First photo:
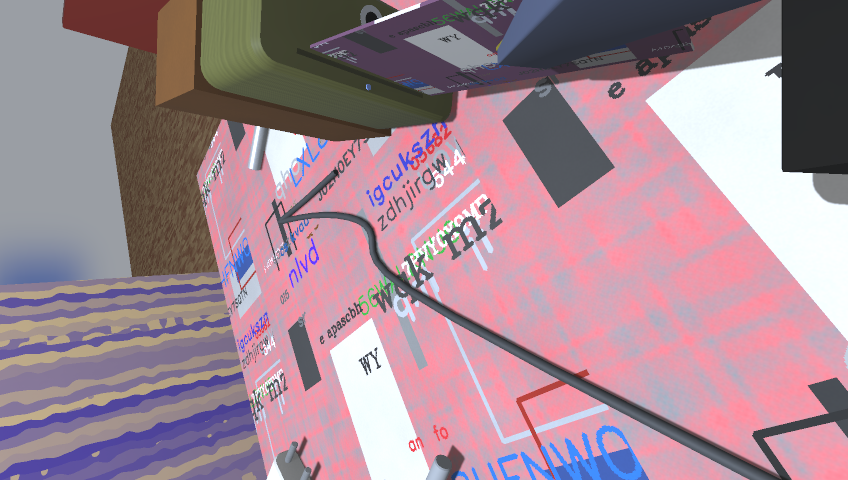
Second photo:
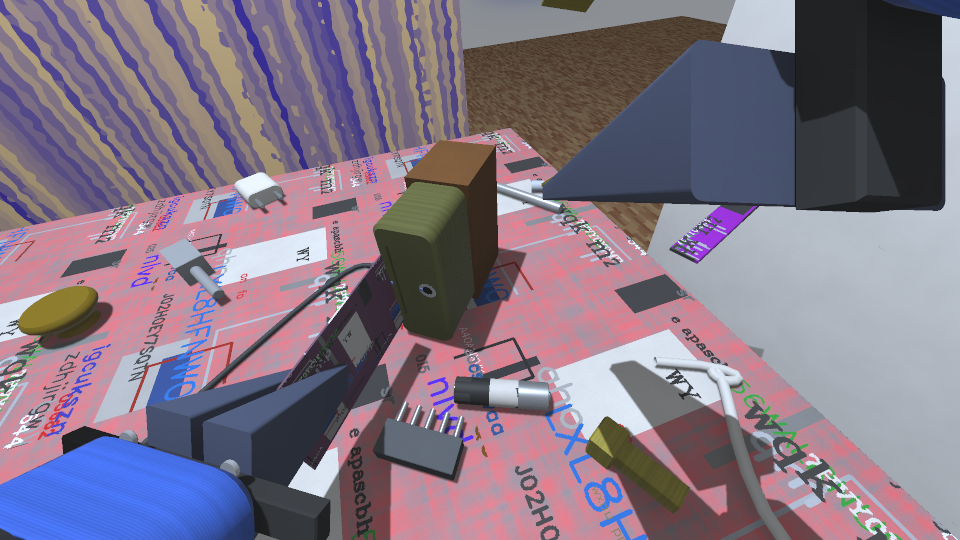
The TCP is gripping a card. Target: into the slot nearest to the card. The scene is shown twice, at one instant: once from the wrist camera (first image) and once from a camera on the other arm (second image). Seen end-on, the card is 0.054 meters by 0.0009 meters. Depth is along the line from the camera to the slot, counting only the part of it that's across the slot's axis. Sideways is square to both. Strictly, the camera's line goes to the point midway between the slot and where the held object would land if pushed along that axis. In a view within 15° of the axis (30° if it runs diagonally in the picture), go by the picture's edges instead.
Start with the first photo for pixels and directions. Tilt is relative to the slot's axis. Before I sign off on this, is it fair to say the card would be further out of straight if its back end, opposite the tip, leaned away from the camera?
Yes

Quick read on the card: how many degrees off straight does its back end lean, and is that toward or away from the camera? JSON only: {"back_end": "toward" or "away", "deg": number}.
{"back_end": "away", "deg": 2}

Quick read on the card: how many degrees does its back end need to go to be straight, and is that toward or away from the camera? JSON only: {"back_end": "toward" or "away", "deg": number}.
{"back_end": "toward", "deg": 2}
